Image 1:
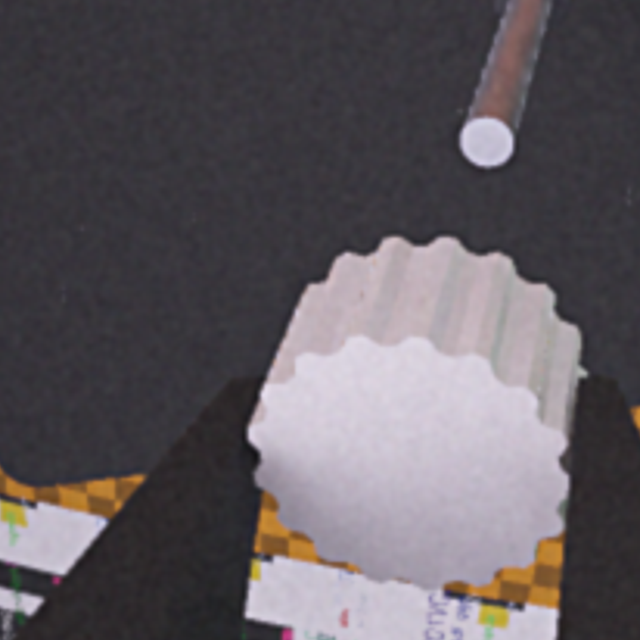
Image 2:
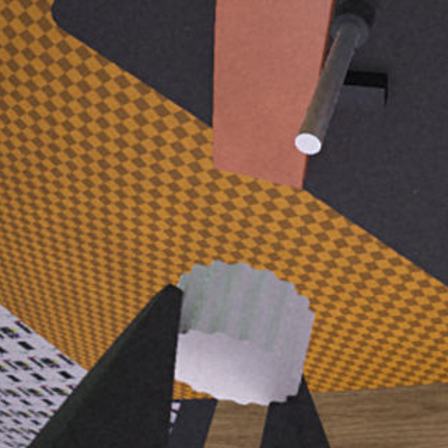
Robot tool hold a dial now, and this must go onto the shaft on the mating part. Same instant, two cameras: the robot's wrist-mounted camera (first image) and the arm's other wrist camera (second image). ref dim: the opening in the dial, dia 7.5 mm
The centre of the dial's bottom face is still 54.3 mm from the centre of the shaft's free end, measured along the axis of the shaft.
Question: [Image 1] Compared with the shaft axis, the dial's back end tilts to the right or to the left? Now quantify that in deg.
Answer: 0°
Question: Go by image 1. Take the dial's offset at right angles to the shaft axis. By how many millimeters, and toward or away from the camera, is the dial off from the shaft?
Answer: 0.8 mm toward the camera.
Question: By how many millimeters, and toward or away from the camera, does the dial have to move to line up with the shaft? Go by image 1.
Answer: 0.8 mm away from the camera.
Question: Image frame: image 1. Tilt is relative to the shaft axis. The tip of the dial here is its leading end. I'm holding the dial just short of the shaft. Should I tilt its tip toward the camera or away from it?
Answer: Away from the camera.
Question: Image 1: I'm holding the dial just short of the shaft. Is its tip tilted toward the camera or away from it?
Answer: Toward the camera.
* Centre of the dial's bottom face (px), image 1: [436, 366]
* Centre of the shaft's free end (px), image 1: [486, 142]
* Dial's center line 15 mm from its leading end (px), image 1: [411, 461]
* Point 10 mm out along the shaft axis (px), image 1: [476, 175]
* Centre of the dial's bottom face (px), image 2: [245, 305]
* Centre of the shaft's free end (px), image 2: [307, 143]
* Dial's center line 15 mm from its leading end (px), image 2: [228, 364]
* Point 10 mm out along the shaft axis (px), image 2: [298, 169]
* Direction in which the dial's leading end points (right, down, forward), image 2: [0.13, -0.79, 0.60]
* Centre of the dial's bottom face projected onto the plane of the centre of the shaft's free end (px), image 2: [303, 140]
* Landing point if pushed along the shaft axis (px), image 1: [499, 140]
